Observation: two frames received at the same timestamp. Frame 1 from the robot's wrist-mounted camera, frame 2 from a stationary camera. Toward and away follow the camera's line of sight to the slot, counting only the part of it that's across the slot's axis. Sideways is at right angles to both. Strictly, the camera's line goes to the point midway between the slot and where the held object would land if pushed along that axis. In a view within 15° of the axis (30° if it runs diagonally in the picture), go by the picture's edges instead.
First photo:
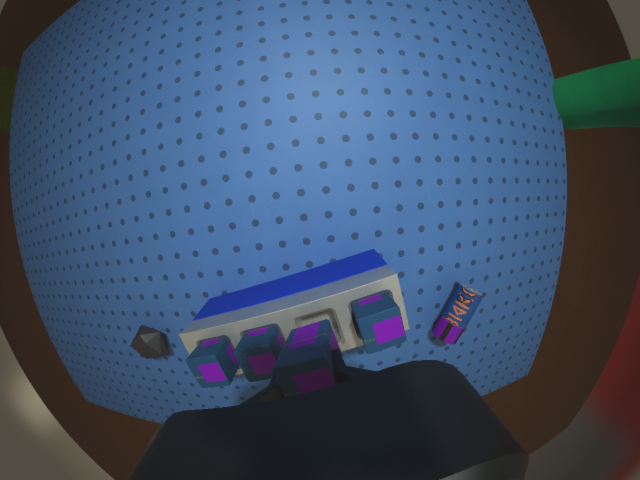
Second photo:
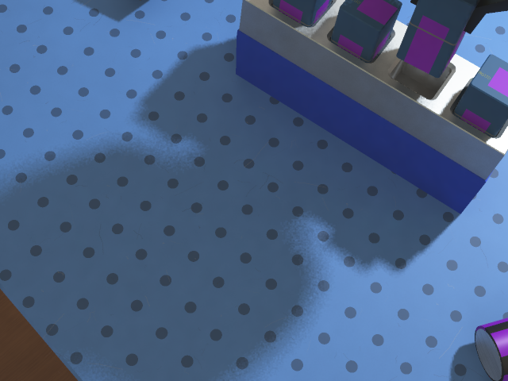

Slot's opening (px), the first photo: (318, 332)
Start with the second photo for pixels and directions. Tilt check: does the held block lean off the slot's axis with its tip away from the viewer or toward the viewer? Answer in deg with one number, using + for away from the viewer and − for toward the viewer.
-7
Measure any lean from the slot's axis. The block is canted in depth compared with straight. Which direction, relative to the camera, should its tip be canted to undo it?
Away from the camera
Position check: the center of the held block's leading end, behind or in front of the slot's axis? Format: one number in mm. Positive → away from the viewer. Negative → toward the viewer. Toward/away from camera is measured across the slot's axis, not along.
0
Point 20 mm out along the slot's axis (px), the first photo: (318, 346)
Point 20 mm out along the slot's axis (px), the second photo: (432, 48)
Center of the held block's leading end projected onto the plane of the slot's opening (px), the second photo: (419, 68)
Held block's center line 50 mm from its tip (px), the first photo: (307, 383)
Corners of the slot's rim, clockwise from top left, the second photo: (412, 43), (454, 67), (431, 98), (389, 73)
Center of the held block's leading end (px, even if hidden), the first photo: (316, 341)
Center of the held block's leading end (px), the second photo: (425, 54)
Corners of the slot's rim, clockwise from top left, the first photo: (293, 320), (332, 309), (343, 342), (306, 352)
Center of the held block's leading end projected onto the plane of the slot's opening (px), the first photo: (316, 332)
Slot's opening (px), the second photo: (422, 70)
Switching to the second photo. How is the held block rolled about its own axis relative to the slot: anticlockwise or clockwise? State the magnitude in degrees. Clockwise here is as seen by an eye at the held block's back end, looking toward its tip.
Anticlockwise, 2 deg
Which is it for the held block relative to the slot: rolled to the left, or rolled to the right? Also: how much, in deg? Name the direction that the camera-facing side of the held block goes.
Right, 2 deg
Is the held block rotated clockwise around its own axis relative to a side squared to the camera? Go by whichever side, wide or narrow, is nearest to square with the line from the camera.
Yes
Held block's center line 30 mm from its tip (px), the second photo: (444, 13)
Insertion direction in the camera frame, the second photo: [-0.10, 0.47, 0.88]
